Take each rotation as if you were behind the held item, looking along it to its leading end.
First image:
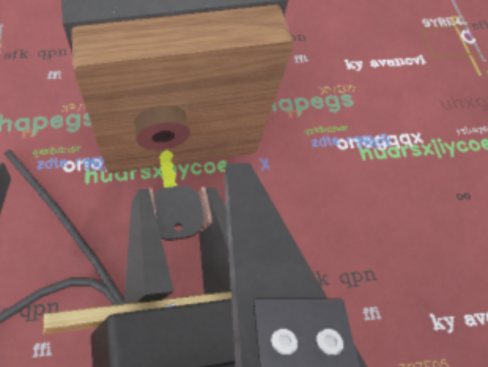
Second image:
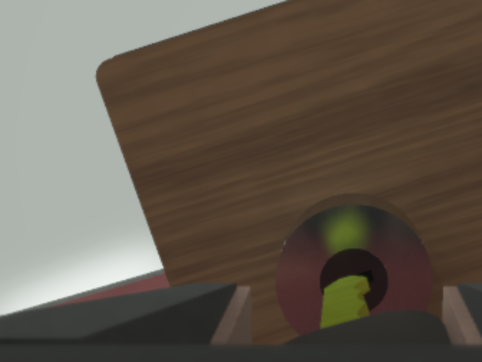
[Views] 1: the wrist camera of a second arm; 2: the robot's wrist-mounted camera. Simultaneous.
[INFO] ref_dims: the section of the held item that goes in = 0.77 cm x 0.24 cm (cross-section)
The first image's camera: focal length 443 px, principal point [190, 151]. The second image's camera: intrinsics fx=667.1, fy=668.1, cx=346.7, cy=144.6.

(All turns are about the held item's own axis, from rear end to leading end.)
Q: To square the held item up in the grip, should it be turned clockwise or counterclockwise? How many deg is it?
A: clockwise, 16°
